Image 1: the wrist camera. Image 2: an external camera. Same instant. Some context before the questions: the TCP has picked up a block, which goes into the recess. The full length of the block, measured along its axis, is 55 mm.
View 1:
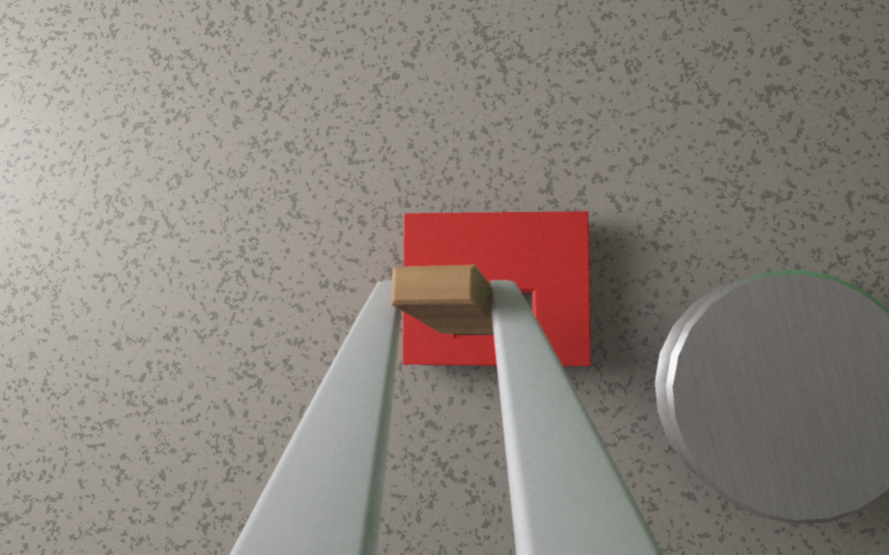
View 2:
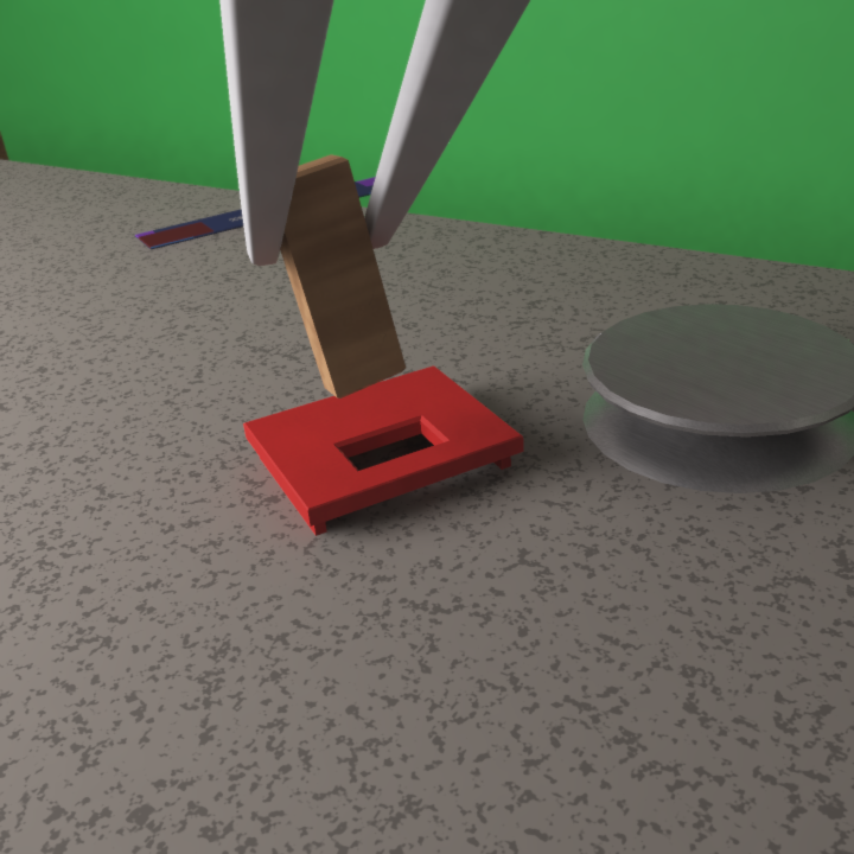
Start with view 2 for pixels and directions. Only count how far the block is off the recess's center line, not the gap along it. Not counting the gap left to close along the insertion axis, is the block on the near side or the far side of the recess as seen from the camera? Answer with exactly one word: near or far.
near
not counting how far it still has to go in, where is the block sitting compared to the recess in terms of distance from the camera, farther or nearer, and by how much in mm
nearer, 4 mm
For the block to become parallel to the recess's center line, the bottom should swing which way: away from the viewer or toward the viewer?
Away
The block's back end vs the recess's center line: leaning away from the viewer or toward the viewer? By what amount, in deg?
4° away
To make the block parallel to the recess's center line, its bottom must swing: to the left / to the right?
Left
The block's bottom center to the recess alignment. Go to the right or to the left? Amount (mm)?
5 mm right
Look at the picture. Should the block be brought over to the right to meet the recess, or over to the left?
right
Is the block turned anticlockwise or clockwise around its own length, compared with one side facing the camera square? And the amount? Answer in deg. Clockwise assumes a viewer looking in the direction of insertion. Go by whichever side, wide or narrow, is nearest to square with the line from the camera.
17° anticlockwise
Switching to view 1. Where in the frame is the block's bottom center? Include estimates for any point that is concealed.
(473, 319)
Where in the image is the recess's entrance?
(494, 313)
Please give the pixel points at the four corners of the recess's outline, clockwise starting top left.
(457, 291), (532, 291), (532, 335), (457, 335)
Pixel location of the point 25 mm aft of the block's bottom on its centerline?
(457, 305)
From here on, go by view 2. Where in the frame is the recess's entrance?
(391, 442)
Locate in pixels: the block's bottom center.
(366, 381)
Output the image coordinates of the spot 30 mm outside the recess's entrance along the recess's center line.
(379, 340)
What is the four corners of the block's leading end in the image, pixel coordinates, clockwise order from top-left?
(330, 390), (391, 365), (402, 372), (340, 398)
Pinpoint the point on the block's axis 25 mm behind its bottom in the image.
(338, 289)
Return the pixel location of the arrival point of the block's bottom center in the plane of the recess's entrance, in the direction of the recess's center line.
(375, 452)
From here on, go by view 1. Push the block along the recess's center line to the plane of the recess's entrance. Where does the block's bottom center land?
(476, 320)
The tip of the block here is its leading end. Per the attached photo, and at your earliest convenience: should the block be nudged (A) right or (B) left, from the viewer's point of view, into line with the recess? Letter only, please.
A
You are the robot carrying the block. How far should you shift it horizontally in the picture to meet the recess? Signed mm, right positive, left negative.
+6 mm
